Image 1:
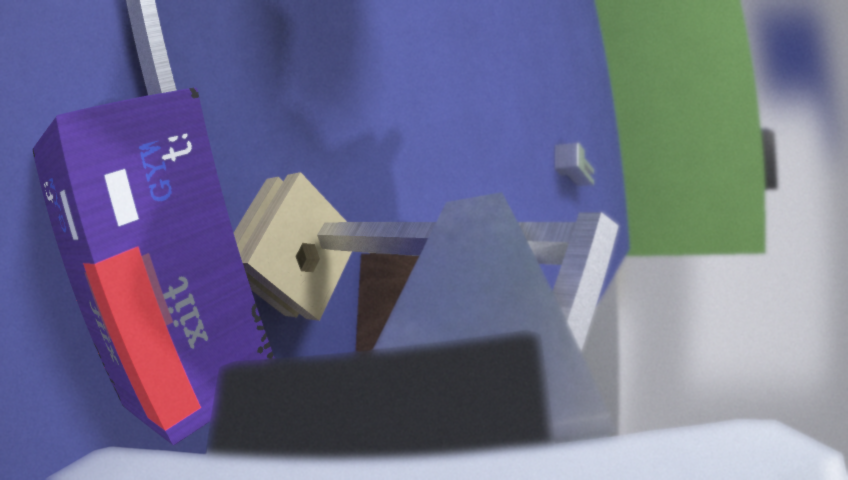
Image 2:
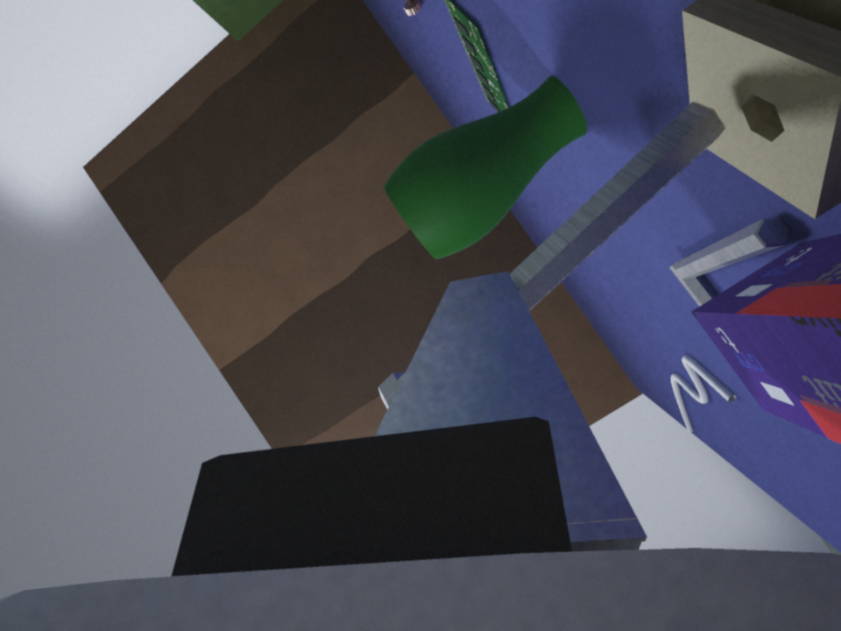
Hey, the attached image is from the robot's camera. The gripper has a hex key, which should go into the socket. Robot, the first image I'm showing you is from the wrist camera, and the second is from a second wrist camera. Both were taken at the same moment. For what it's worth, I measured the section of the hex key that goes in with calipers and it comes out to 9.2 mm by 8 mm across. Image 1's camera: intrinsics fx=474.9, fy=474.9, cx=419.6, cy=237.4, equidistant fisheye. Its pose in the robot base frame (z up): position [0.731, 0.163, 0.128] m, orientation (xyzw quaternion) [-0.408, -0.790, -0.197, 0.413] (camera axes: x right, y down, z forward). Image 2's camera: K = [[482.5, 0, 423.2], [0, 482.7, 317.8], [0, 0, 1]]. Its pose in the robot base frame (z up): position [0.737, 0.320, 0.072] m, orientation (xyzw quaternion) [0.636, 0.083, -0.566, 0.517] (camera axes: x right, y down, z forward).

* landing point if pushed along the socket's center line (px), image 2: (730, 102)
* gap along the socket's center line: 5 mm
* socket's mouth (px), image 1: (307, 257)
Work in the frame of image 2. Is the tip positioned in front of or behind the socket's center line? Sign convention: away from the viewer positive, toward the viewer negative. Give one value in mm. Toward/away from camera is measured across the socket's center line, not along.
5
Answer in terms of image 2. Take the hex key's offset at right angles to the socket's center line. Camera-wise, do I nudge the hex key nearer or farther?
nearer
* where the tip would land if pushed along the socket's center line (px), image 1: (317, 236)
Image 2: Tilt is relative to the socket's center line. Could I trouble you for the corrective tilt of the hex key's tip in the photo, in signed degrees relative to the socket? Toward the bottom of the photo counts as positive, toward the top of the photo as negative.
+9°
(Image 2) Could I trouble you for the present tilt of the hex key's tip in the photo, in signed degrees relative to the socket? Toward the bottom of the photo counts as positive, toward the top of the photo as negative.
-9°
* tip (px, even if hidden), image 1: (328, 236)
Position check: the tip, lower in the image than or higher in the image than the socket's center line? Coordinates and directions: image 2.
higher
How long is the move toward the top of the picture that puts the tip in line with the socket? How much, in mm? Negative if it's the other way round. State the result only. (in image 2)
-6
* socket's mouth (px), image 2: (762, 118)
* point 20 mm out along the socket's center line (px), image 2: (662, 186)
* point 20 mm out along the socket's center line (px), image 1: (355, 257)
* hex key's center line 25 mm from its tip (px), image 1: (383, 238)
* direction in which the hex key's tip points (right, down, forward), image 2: [0.71, -0.68, -0.16]
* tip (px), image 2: (707, 118)
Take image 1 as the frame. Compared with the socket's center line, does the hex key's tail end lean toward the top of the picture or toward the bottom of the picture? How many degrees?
3 deg down
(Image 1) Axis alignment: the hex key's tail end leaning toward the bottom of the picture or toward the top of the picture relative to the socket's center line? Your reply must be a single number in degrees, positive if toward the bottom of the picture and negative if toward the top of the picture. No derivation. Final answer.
3
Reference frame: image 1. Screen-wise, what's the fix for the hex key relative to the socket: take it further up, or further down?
Take it further down on the screen.
